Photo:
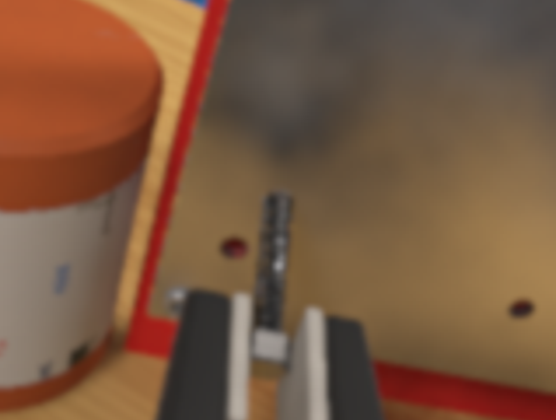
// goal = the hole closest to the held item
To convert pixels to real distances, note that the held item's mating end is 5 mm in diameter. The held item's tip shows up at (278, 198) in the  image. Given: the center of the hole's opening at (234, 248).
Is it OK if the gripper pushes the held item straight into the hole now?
No. Tilt the held item's tail end 3 deg to the right and 19 deg nearer to the camera, pivoting on its tip. Shift the held item 6.9 mm to the left and 16.0 mm further from the camera. Then push it straight in.
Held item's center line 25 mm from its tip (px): (265, 340)
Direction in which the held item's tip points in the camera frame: [0.06, -0.89, 0.46]
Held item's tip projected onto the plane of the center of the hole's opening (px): (278, 175)
